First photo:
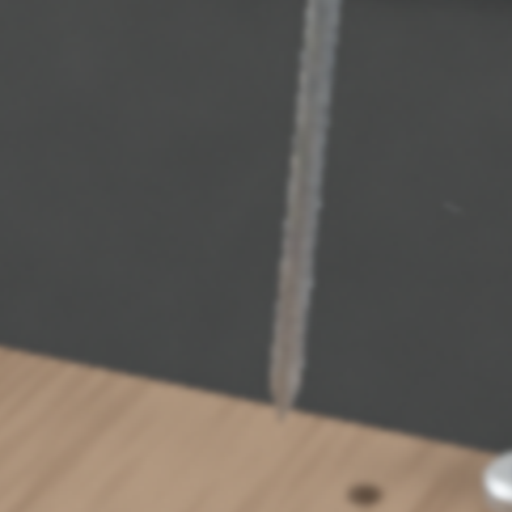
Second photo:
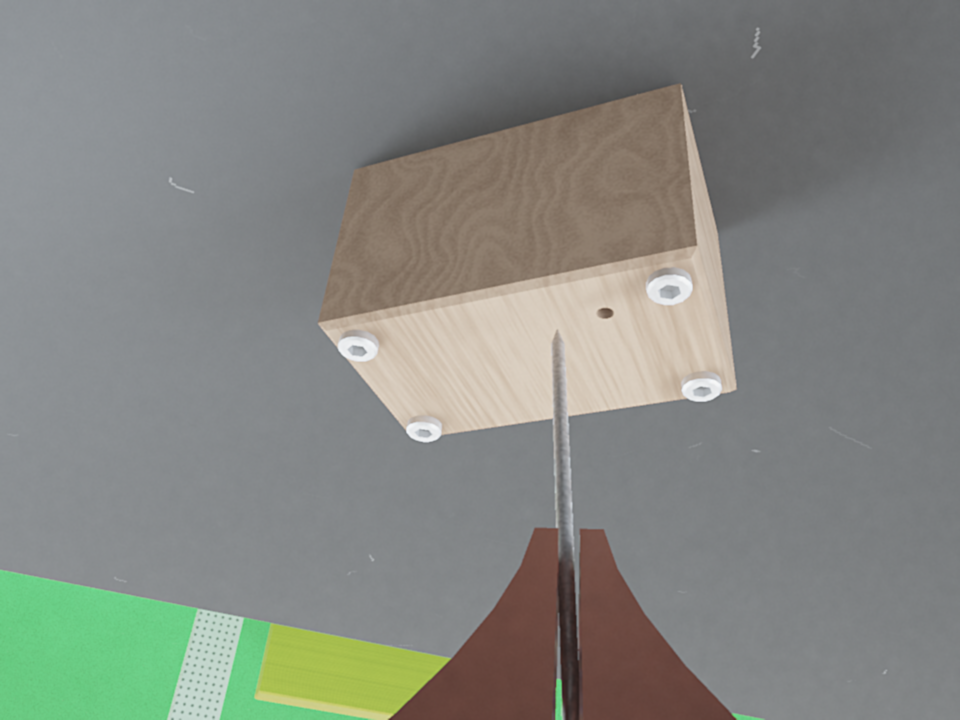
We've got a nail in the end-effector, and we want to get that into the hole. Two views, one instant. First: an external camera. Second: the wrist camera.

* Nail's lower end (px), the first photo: (281, 421)
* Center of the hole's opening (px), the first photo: (363, 494)
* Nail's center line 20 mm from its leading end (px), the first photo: (306, 176)
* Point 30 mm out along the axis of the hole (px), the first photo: (360, 125)
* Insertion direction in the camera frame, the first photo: [0.04, 0.91, 0.40]
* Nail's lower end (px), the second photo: (557, 329)
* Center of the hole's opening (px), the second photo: (605, 313)
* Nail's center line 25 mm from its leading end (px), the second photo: (561, 452)
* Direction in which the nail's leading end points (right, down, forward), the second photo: [0.03, -0.73, 0.69]
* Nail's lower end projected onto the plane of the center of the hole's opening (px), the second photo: (557, 314)
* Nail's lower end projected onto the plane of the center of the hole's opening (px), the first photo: (281, 460)

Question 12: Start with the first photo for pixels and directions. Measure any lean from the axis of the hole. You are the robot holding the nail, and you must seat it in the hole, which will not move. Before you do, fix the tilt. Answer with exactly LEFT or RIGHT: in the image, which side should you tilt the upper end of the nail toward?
LEFT

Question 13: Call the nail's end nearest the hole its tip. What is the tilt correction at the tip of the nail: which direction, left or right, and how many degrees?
Right, 6°

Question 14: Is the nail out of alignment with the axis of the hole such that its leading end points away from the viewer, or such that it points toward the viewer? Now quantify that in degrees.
Toward, 3°

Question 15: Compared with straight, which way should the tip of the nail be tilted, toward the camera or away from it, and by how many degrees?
Away from the camera, 3°

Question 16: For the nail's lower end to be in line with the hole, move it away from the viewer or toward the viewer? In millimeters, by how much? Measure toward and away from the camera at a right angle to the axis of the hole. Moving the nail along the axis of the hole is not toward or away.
Toward, 4.9 mm

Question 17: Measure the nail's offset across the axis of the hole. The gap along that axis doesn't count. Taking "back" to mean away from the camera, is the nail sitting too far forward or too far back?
too far back
